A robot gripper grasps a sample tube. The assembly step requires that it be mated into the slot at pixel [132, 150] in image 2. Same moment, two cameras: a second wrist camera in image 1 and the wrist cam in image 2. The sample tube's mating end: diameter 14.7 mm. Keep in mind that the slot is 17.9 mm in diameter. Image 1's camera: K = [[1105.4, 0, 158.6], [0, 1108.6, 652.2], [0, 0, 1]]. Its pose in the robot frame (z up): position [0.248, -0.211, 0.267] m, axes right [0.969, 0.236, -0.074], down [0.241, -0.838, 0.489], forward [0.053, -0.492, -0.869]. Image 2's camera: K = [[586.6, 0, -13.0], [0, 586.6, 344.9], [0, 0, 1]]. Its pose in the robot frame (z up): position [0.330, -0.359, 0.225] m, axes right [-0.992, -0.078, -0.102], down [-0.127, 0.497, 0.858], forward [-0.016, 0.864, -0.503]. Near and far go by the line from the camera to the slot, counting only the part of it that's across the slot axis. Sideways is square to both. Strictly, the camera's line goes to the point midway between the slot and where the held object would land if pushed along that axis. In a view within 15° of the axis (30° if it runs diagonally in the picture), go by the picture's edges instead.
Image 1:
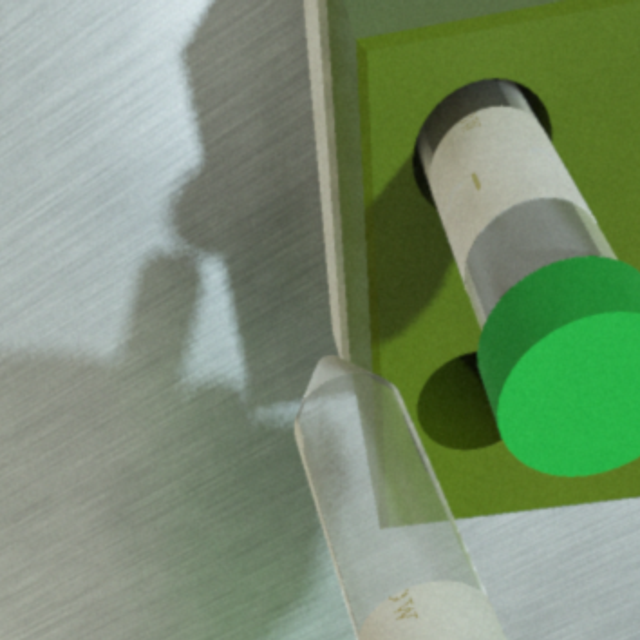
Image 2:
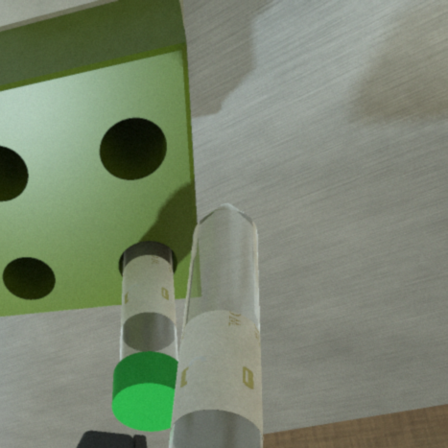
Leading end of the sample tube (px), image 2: (225, 209)
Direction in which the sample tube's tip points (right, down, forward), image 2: [0.30, -0.66, 0.69]
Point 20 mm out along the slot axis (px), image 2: (131, 186)
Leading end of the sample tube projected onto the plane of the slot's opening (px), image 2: (222, 190)
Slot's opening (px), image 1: (475, 402)
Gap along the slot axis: 10.4 mm

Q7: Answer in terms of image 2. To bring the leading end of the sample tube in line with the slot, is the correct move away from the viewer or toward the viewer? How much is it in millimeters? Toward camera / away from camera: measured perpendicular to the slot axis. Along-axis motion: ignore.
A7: Toward, 16.5 mm

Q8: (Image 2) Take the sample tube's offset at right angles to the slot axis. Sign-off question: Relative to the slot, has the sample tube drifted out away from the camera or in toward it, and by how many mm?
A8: Out away from the camera, 16.5 mm
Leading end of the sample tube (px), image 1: (329, 366)
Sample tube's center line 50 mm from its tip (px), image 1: (419, 614)
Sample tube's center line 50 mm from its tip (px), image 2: (220, 330)

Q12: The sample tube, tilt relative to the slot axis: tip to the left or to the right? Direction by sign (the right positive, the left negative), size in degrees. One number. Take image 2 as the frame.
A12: 7
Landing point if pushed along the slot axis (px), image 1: (323, 329)

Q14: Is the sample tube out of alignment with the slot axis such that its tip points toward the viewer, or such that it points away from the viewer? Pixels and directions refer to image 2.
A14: Away
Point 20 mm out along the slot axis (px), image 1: (499, 479)

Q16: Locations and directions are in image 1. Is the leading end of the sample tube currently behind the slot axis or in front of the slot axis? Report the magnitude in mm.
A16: In front, 19.9 mm

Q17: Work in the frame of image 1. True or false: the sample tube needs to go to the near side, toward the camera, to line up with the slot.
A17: False

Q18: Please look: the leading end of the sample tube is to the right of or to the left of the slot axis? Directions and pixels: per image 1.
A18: Left

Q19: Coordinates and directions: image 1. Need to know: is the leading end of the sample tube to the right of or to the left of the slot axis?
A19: Left
